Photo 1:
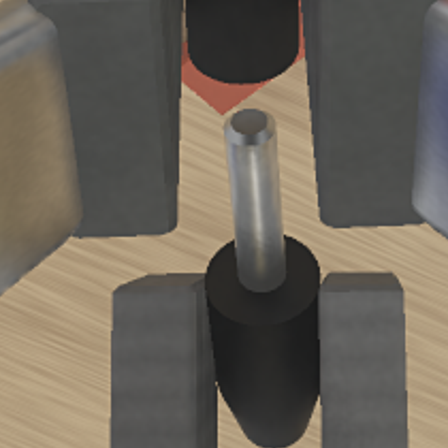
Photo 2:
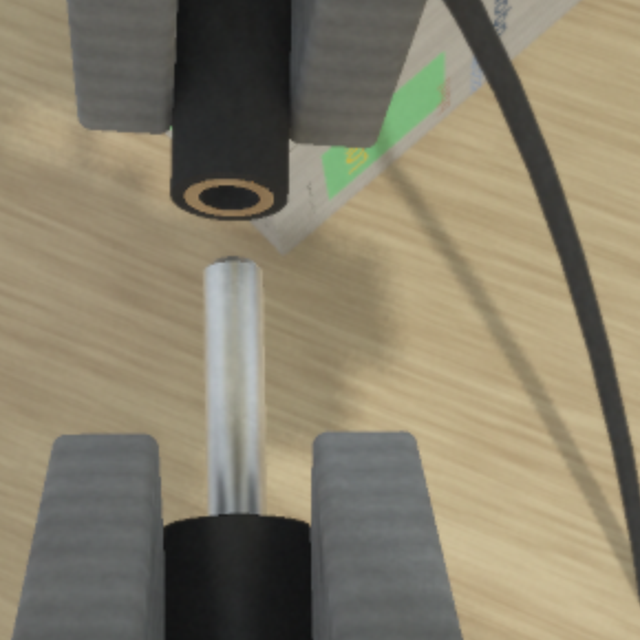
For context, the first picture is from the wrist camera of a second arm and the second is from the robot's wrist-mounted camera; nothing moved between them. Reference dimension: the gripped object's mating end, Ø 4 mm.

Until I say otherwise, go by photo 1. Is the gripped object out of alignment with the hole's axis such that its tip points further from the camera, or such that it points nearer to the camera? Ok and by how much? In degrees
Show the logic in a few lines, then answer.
Tip at (249, 121)
30 mm back along its center line: (270, 365)
If it were straight, that would be at (257, 366)
The difference has a component of 0.2 px nearer to the camera
At about 9.73 px/mm, that's 0.2 / 9.73 = 0.0 mm
Its back end leans asin(0.0 / 30) = 0° that way
Answer: 0 deg

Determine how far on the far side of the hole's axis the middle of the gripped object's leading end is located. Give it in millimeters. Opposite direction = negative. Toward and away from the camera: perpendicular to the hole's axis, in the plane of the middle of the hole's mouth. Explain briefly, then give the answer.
Photo 1: tip at (249, 121), hole at (243, 46)
Photo 2: tip at (232, 263), hole at (229, 197)
Let g be the gap along the axis, d the offset away from photo 1's camera, and s the offset to the right in photo 1
s ≈ 0.2 mm
In photo 1 it looks 5.6 mm out along the axis: 0.75 g - 0.66 d = 5.6
In photo 2 it looks 4.3 mm out along the axis: 0.92 g + 0.39 d + 0.02 s = 4.3
Solving: g = 5.6 mm, d = -2.1 mm
Answer: -2.1

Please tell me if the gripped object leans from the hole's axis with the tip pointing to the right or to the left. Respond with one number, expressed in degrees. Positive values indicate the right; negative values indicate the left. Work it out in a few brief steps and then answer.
Tip at (249, 121)
30 mm back along its center line: (270, 365)
If it were straight, that would be at (257, 366)
The difference has a component of 12.4 px to the right
At about 11.37 px/mm, that's 12.4 / 11.37 = 1.1 mm
Its back end leans asin(1.1 / 30) = 2° that way, so its tip points to the left
Answer: -2

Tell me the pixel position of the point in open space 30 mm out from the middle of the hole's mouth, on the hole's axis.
(253, 305)

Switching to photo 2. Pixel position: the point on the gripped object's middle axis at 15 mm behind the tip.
(236, 483)

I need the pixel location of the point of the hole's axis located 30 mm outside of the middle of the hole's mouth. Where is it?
(219, 628)

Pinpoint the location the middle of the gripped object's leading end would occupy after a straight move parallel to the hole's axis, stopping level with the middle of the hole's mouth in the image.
(234, 185)

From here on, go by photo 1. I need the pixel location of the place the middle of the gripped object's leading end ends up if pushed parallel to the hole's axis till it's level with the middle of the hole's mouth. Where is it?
(247, 66)
